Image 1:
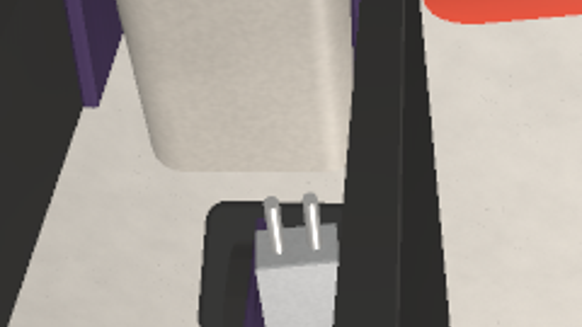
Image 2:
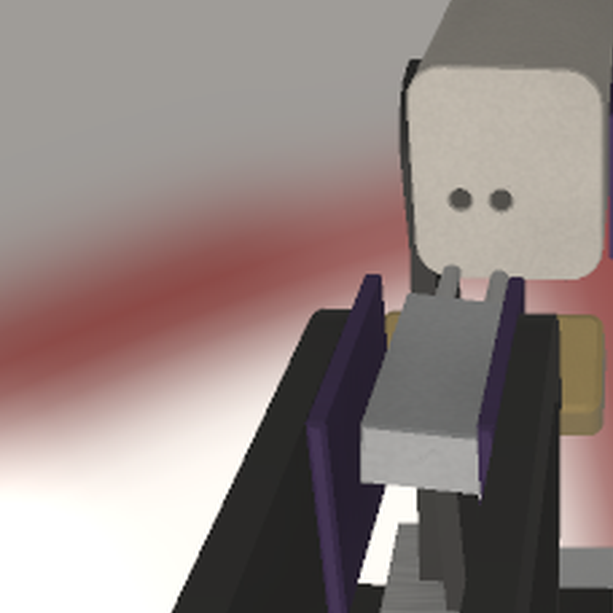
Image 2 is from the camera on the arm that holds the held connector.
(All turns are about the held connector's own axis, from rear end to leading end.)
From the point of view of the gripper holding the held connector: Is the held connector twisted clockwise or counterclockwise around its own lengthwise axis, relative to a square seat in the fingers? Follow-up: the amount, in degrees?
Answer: clockwise, 6.2°
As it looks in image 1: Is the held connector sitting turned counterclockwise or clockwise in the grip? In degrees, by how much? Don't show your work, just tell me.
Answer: counterclockwise, 6.2°
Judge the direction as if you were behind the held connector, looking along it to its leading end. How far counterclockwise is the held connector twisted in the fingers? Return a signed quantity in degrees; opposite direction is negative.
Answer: -6.2
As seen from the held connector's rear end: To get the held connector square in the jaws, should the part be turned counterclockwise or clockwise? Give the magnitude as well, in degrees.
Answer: counterclockwise, 6.2°
